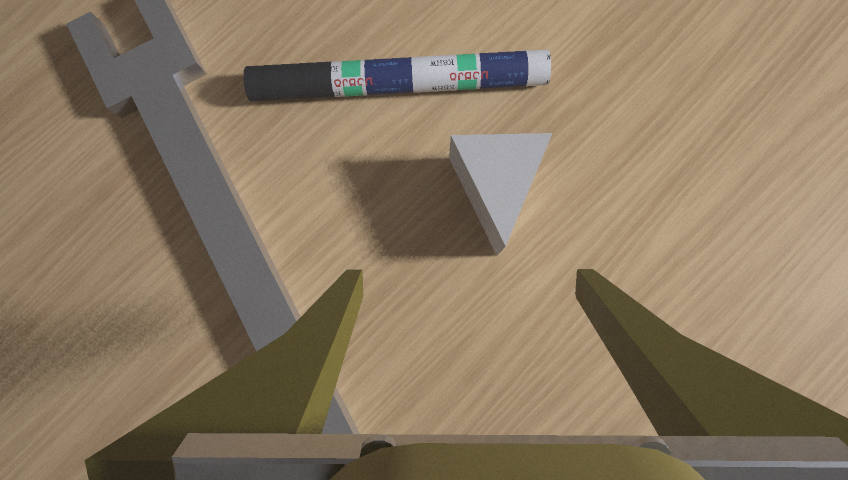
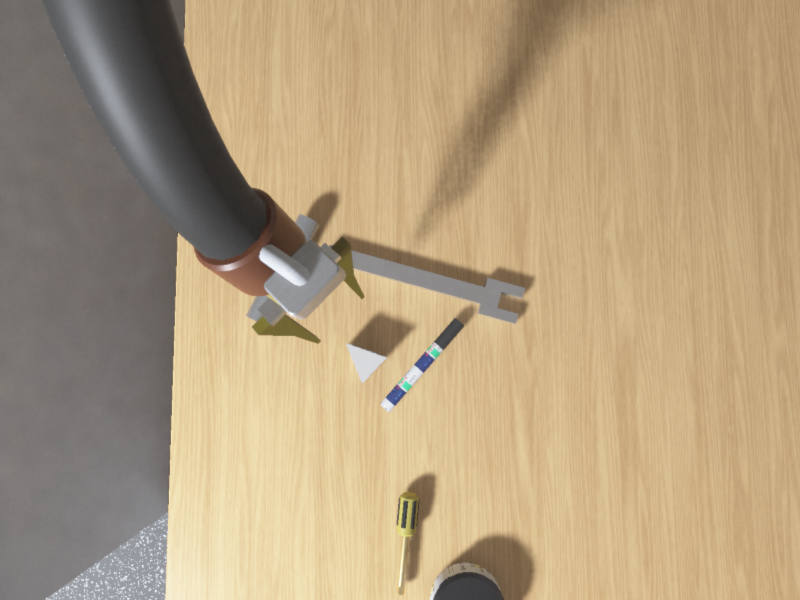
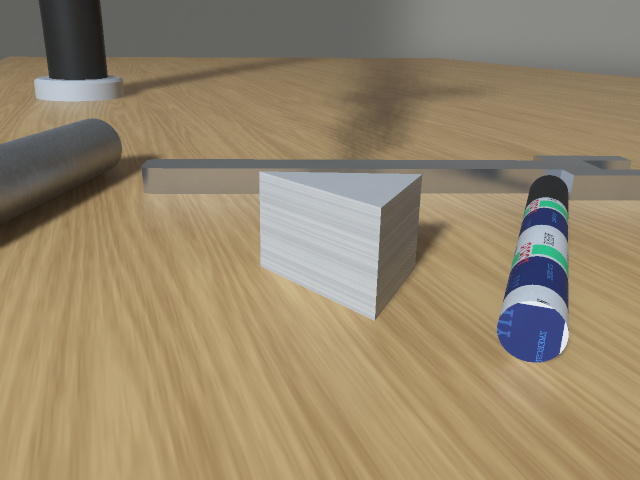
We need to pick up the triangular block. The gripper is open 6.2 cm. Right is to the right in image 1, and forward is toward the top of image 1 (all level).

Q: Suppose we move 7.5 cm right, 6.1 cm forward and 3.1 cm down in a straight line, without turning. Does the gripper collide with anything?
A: No
